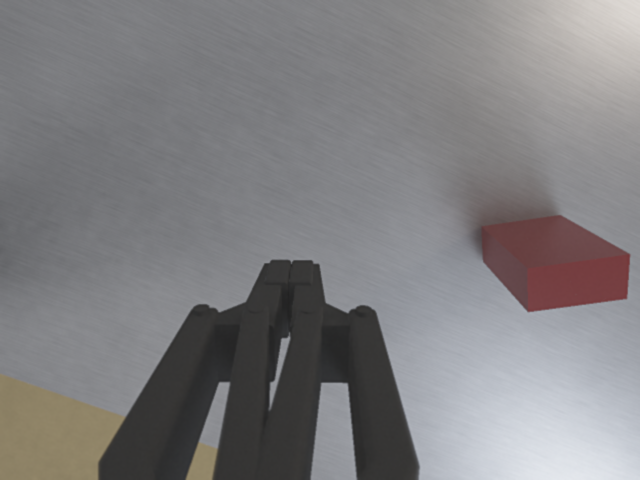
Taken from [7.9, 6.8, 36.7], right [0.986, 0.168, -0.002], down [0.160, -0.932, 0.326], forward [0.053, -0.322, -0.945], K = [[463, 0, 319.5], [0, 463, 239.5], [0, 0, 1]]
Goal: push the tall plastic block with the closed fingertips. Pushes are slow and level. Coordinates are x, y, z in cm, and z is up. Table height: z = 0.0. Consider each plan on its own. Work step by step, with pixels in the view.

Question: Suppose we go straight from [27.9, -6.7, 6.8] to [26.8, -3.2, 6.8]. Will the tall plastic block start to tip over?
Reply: Center of mass: [545, 258]
Path: [561, 321] to [562, 276]
The push is 6.8 cm up, and the edge of the base is 1.6 cm past the center of mass.
Tipping takes table friction over about 0.2, and most tables have more.
Answer: Yes.

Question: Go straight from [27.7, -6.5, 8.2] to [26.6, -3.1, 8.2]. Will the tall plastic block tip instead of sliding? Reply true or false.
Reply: Center of mass: [545, 258]
Path: [568, 328] to [569, 282]
The push is 8.2 cm up, and the edge of the base is 1.6 cm past the center of mass.
Tipping takes table friction over about 0.2, and most tables have more.
Answer: true

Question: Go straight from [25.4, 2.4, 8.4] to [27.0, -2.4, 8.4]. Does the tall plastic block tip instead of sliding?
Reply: Center of mass: [545, 258]
Path: [584, 202] to [581, 275]
The push is 8.4 cm up, and the edge of the base is 1.7 cm past the center of mass.
Tipping takes table friction over about 0.2, and most tables have more.
Answer: Yes
